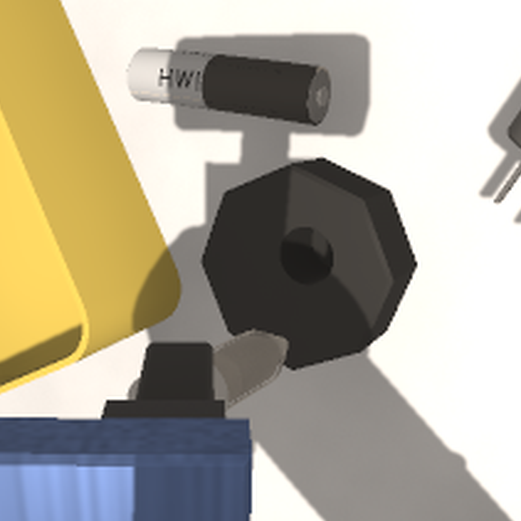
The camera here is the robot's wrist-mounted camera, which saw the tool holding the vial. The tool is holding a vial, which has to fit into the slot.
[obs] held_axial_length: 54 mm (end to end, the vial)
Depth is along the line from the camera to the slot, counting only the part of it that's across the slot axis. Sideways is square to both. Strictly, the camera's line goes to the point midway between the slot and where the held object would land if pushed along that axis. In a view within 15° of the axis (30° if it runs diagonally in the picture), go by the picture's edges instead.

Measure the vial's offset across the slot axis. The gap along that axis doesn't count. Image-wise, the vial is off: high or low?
Low

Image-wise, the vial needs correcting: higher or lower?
Higher
